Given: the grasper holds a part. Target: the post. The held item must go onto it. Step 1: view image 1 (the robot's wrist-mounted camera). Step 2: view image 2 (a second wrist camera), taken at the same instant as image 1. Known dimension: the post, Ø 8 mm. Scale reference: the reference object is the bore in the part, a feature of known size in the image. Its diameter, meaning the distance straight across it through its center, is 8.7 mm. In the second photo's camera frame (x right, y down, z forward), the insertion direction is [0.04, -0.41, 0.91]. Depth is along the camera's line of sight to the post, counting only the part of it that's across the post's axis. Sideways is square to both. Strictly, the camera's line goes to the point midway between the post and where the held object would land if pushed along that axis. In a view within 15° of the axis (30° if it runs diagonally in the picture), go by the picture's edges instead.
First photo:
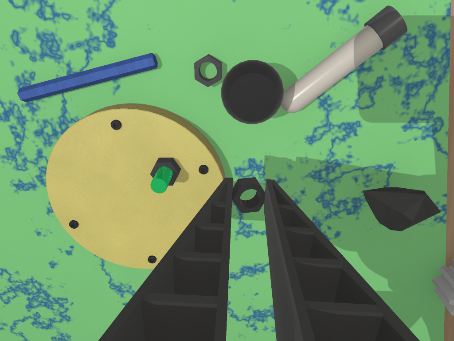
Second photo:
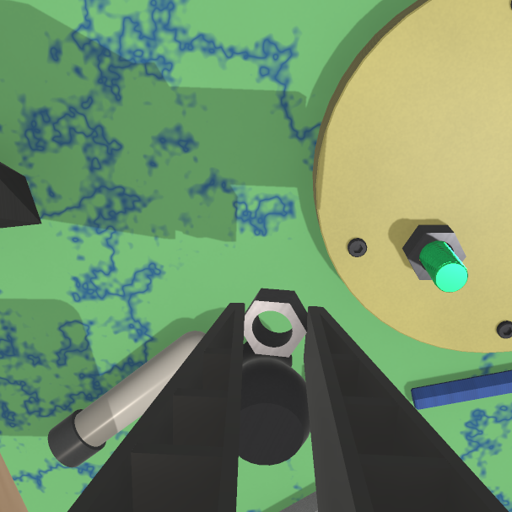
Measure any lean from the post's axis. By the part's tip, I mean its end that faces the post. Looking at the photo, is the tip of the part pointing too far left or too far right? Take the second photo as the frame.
It's pointing too far right.

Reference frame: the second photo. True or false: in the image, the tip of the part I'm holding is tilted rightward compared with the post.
True

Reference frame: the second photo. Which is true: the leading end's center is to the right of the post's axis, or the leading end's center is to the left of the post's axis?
left
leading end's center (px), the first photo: (246, 191)
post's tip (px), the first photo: (158, 186)
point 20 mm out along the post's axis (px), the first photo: (147, 208)
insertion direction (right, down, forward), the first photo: [0.04, -0.41, 0.91]
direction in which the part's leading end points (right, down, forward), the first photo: [-0.17, -0.39, 0.90]
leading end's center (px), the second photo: (277, 315)
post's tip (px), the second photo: (451, 277)
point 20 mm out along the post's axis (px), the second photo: (478, 315)
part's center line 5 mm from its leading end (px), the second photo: (273, 325)
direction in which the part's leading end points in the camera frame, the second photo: [0.24, -0.40, 0.88]
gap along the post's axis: 12 mm
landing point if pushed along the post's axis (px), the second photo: (276, 292)
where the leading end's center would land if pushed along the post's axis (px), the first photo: (246, 179)
